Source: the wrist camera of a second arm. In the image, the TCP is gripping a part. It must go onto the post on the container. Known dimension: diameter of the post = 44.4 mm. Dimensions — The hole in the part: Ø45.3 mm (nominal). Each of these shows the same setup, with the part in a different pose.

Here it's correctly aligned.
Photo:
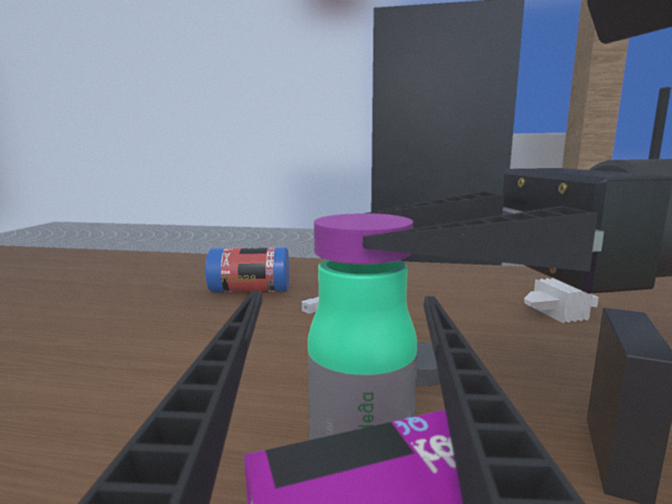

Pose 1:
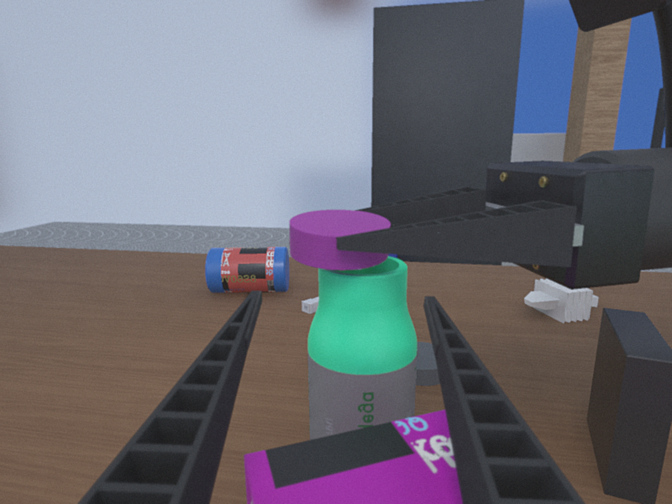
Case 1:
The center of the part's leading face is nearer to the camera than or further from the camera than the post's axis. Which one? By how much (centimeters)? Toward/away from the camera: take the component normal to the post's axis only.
0.41 cm nearer
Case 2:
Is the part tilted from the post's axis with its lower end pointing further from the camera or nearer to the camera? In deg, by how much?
6° further
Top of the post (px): x=362, y=264
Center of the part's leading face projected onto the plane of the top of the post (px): x=339, y=266

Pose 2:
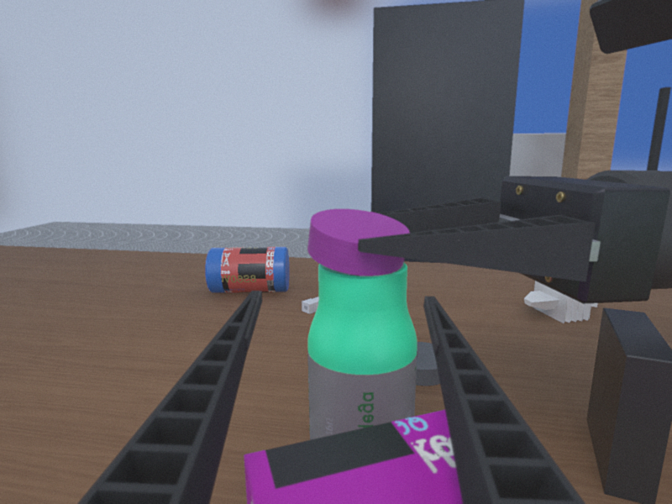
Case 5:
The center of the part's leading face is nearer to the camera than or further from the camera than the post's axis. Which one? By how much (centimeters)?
0.06 cm nearer
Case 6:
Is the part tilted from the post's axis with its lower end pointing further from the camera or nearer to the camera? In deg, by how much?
9° further
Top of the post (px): x=362, y=264
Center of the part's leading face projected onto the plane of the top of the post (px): x=355, y=264

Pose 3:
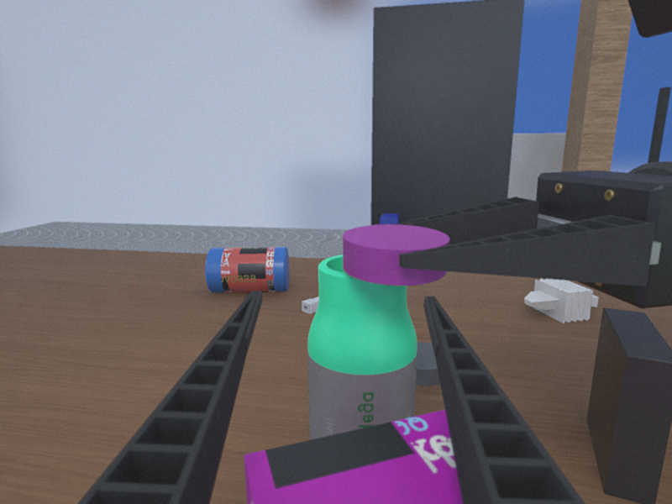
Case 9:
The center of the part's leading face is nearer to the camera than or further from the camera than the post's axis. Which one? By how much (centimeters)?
1.32 cm nearer
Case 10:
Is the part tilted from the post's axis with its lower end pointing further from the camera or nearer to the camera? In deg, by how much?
2° further
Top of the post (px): x=362, y=264
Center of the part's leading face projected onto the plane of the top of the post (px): x=393, y=272

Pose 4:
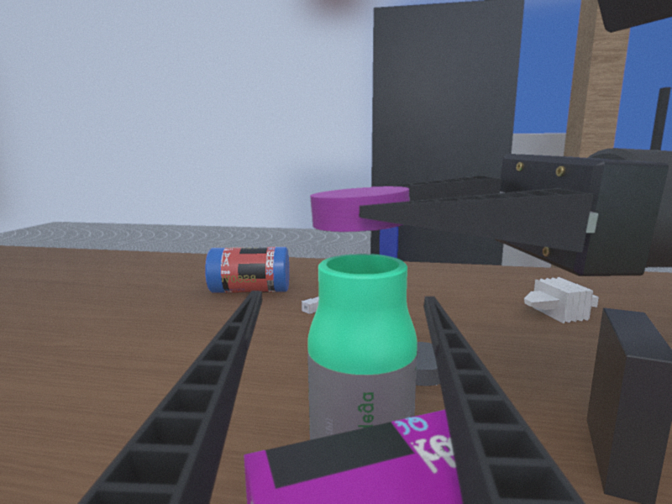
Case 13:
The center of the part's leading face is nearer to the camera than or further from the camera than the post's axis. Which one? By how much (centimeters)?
0.32 cm further
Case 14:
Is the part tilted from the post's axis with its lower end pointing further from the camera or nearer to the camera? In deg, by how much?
1° nearer
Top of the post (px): x=362, y=264
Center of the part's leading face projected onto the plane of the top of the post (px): x=360, y=262

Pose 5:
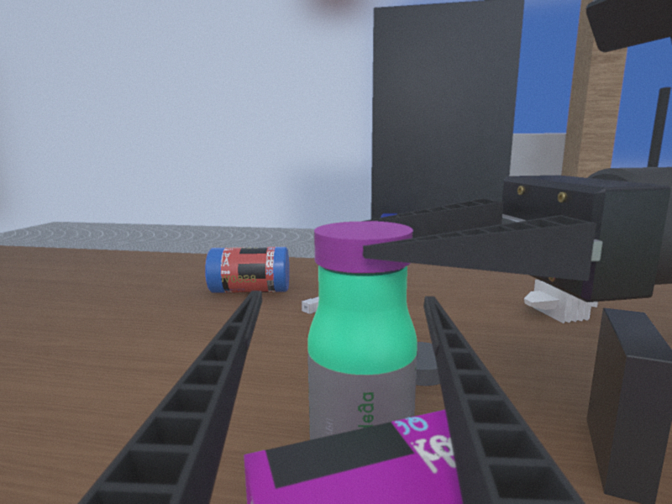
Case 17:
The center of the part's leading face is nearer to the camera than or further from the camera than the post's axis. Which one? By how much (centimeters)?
0.02 cm further
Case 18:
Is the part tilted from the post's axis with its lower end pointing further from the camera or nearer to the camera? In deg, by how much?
0°
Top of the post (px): x=362, y=264
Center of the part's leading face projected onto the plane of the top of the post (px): x=362, y=263

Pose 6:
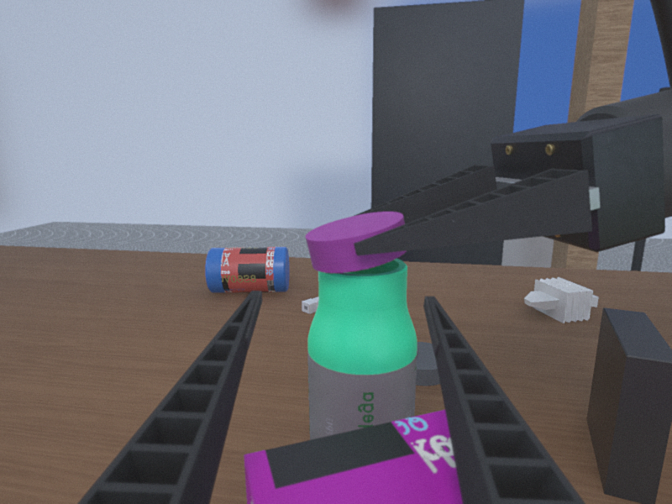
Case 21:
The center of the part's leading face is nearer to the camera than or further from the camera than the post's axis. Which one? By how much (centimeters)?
0.28 cm nearer
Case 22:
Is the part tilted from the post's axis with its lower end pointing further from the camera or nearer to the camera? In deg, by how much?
2° further
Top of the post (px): x=362, y=264
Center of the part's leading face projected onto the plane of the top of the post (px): x=360, y=265

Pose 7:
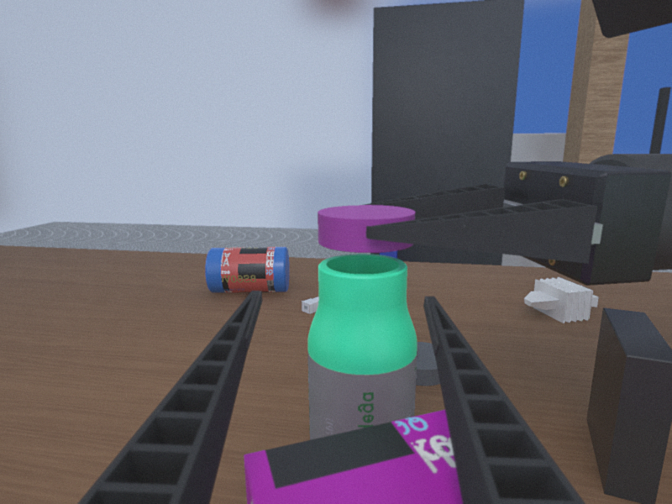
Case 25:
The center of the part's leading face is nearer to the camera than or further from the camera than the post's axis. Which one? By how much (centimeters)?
0.44 cm further
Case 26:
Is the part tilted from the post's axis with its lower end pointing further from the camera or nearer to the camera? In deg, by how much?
0°
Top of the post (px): x=362, y=264
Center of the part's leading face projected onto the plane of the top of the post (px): x=365, y=261
